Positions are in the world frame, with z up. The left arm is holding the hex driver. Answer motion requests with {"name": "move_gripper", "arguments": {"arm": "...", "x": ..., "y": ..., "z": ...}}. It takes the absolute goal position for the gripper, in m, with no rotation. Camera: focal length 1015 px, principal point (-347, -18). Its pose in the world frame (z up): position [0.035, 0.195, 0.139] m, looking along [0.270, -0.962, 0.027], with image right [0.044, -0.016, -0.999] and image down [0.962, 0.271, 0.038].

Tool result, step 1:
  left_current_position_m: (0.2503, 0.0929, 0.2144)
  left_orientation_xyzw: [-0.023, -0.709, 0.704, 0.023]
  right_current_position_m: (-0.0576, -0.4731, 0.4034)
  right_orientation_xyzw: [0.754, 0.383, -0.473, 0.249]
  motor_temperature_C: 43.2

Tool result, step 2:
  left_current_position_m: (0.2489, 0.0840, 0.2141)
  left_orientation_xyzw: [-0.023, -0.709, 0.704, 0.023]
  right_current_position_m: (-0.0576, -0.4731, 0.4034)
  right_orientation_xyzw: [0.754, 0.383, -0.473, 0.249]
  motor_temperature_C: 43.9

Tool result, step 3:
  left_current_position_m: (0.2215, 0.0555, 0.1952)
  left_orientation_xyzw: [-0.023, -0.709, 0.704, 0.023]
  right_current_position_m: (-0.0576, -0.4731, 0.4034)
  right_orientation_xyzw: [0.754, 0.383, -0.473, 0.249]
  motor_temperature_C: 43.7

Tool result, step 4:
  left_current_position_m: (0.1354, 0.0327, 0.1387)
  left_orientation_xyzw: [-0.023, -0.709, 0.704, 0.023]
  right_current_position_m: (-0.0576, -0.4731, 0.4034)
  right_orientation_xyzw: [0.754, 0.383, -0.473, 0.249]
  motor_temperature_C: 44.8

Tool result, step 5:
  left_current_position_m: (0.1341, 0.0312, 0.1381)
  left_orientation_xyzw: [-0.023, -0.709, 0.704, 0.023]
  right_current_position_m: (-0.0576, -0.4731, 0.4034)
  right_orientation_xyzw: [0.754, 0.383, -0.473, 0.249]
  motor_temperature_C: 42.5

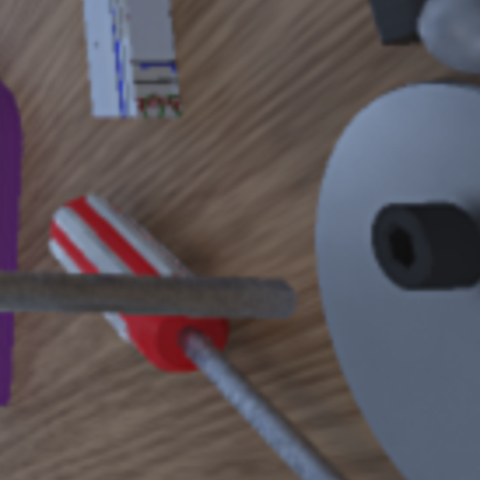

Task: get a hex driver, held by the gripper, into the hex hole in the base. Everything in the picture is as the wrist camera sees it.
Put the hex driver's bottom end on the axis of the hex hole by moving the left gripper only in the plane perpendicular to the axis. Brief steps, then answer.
Now at (0.1341, 0.0312, 0.1381)
Move by (-0.0095, -0.0001, 0.0000)
x: 0.1341 - 0.0095 = 0.1246
y: 0.0312 - 0.0001 = 0.0311
z: 0.1381 + 0.0000 = 0.1381
Final answer: {"name": "move_gripper", "arguments": {"arm": "left", "x": 0.1246, "y": 0.0311, "z": 0.1381}}
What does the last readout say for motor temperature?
42.5 C
